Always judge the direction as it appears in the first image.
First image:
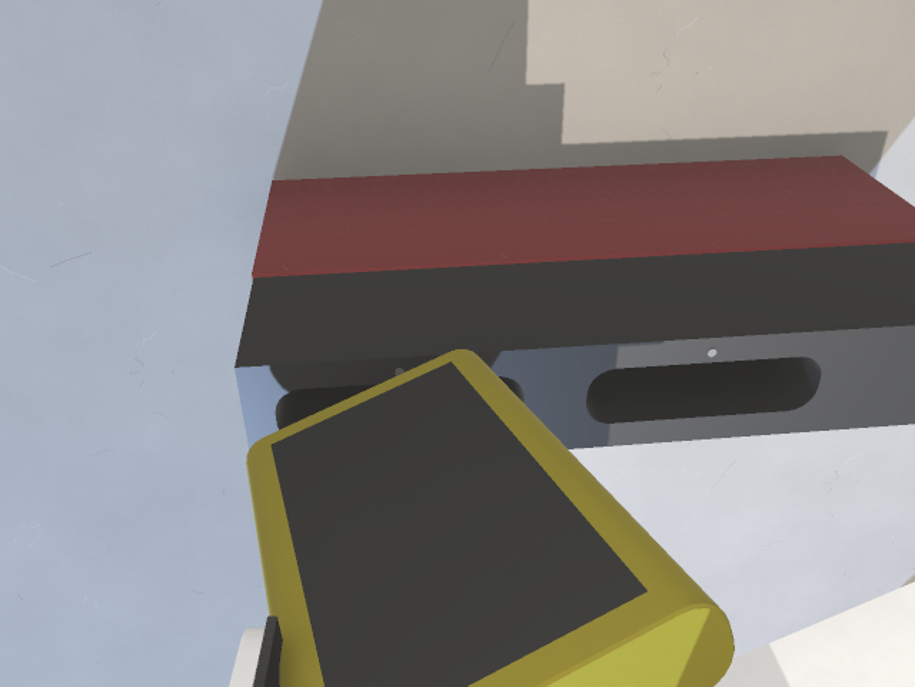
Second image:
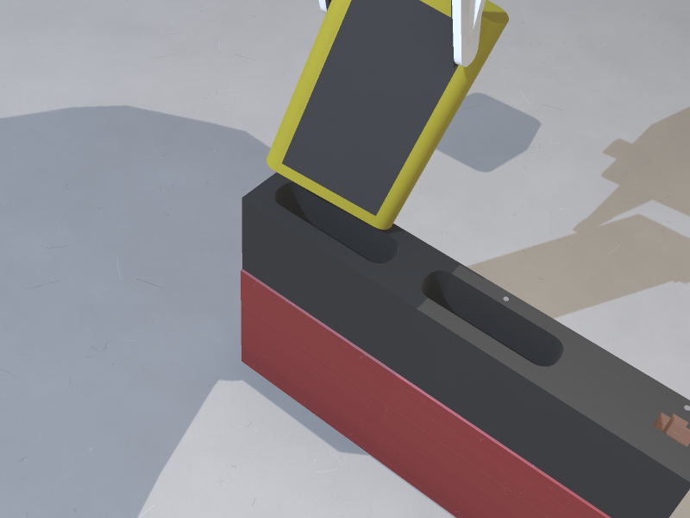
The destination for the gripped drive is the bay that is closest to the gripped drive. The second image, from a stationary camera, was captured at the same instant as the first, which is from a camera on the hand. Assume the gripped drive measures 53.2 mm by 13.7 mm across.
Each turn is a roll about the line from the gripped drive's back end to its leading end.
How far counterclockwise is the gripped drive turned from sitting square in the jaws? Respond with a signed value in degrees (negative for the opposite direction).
20

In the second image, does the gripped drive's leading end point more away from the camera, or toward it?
Away
